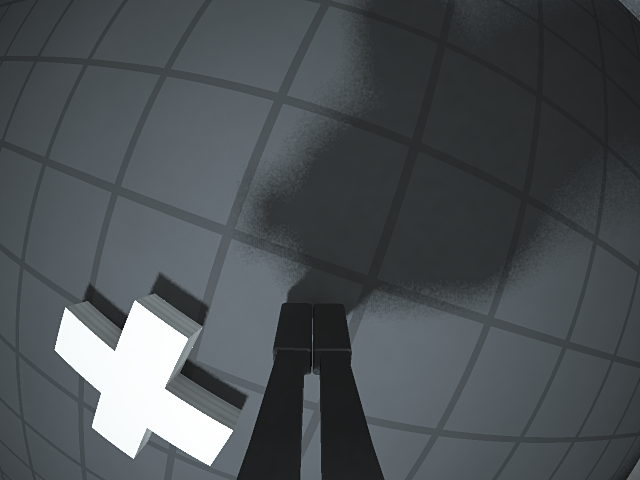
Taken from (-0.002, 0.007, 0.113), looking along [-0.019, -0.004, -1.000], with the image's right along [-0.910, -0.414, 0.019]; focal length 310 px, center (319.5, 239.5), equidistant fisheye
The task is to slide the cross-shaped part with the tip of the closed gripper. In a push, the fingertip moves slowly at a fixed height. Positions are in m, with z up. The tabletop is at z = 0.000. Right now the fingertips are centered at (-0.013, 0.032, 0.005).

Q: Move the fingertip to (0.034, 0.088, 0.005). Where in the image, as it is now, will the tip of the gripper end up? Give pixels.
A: (154, 381)

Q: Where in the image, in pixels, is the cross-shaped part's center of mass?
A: (139, 383)

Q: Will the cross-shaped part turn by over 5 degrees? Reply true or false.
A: false
